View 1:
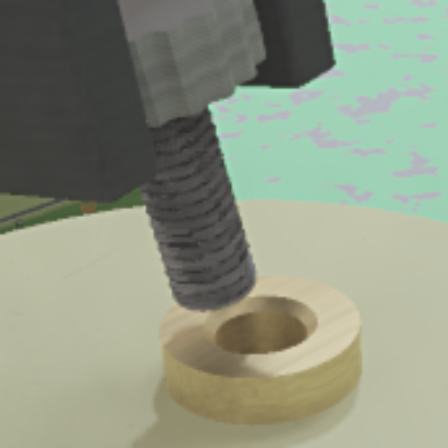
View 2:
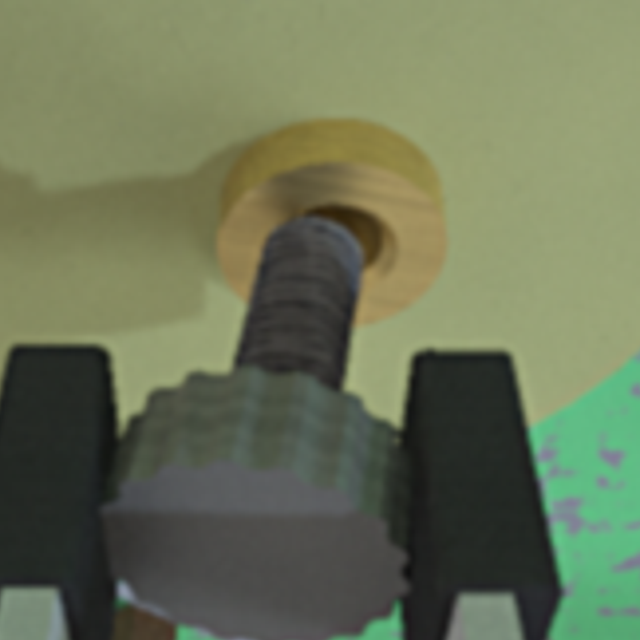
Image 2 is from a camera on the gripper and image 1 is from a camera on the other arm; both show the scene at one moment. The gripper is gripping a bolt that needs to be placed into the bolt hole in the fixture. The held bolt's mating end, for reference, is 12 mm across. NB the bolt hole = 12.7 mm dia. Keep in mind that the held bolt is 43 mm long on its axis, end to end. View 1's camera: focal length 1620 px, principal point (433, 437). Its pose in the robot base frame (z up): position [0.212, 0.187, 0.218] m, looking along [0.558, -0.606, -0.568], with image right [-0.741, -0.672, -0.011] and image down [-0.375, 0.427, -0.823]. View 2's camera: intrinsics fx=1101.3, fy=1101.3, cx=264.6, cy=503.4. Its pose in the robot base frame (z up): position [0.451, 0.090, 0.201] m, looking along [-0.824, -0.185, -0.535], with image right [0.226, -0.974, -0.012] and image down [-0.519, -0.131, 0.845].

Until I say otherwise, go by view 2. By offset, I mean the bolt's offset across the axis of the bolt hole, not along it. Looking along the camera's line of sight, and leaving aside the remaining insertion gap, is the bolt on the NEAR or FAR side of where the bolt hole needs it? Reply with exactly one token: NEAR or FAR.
NEAR
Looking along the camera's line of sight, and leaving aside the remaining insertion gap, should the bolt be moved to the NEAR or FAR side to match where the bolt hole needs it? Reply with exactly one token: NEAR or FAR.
FAR
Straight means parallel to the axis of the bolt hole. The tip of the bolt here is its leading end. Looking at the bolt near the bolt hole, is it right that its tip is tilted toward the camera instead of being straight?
No
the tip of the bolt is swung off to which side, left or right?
right
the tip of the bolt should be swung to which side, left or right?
left
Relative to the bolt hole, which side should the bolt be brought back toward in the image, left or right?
Right
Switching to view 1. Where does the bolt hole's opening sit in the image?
(260, 324)
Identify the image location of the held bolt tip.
(216, 288)
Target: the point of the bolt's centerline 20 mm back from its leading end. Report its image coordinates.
(177, 160)
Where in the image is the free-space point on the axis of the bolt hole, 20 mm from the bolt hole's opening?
(249, 191)
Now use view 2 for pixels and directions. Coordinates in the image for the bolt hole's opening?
(332, 253)
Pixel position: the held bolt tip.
(312, 257)
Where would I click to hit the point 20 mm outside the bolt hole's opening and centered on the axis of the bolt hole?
(335, 384)
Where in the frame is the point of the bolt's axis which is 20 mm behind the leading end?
(287, 382)
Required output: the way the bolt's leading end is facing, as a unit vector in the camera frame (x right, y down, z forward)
[0.16, -0.78, 0.61]
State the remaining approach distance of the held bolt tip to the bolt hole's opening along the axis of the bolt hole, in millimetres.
6 mm
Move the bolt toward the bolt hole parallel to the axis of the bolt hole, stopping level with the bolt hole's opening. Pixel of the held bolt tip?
(312, 222)
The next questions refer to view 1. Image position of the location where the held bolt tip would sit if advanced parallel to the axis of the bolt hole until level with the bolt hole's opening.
(219, 324)
